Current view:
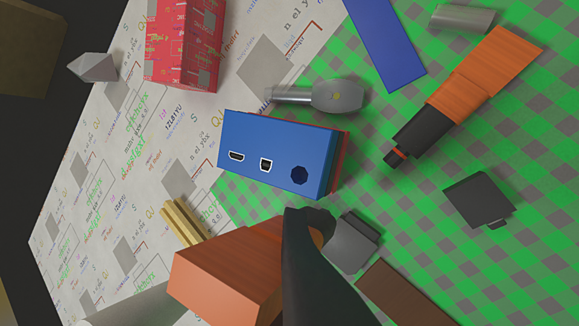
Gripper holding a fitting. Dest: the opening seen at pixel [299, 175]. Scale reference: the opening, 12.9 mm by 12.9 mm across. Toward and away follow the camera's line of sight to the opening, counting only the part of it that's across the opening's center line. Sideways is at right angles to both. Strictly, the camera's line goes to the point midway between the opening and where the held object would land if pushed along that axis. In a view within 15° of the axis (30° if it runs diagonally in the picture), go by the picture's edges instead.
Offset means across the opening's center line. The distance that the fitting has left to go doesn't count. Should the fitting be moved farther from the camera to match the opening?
Yes
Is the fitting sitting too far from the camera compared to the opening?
No
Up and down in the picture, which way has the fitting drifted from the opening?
Down
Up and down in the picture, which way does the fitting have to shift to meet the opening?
Up
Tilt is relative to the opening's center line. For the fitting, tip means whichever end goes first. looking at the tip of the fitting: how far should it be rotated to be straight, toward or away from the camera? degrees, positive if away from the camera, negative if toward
-3.6°
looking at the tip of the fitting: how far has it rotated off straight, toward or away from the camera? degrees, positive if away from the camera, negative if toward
+3.6°
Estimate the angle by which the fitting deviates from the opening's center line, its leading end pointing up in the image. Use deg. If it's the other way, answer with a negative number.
-3.8
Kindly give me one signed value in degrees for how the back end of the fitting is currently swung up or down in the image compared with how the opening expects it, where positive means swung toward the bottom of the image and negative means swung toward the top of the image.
-3.8°
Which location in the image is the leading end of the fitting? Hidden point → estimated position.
[323, 217]
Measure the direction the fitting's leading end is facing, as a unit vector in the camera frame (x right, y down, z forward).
[0.42, 0.01, 0.91]
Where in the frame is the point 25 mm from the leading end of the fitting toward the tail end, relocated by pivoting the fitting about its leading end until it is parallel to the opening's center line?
[309, 230]
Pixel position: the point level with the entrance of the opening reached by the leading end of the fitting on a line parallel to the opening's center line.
[327, 214]
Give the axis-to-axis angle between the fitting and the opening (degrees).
5.2
